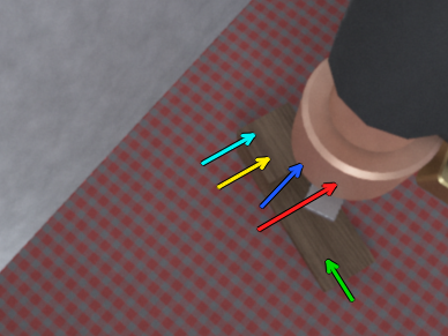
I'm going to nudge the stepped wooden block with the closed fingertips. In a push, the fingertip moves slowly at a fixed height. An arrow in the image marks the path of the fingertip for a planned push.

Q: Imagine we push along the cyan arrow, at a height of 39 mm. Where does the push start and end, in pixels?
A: From (202, 163) to (253, 135)

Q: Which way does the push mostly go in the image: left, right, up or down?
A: right

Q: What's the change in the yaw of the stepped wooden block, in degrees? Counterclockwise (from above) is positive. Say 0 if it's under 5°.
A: -16
